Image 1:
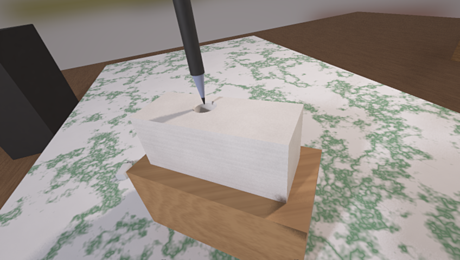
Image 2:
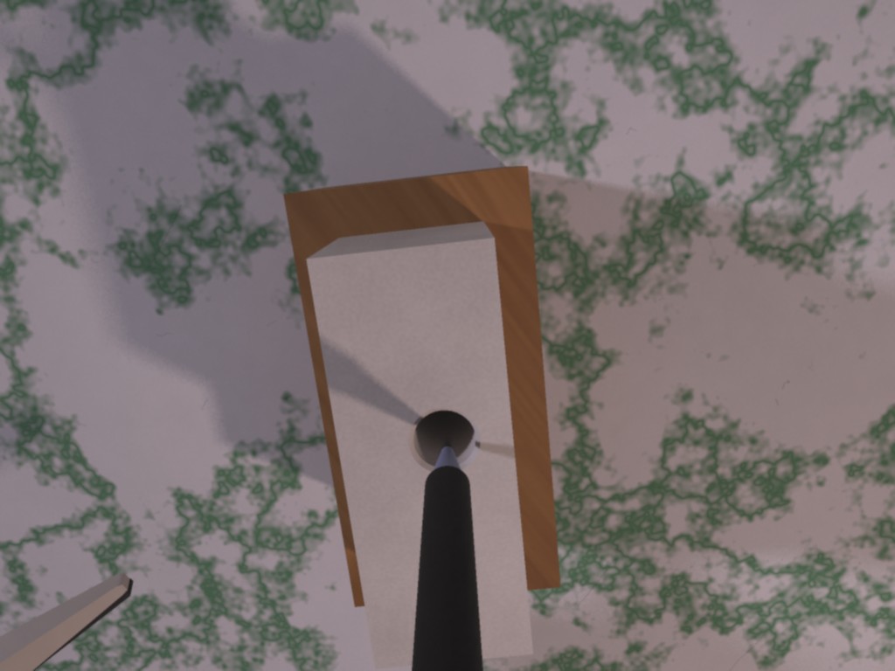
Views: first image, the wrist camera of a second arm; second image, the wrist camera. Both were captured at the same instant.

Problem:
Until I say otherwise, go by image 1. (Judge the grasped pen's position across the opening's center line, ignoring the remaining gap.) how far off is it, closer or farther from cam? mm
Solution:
farther, 0.7 mm
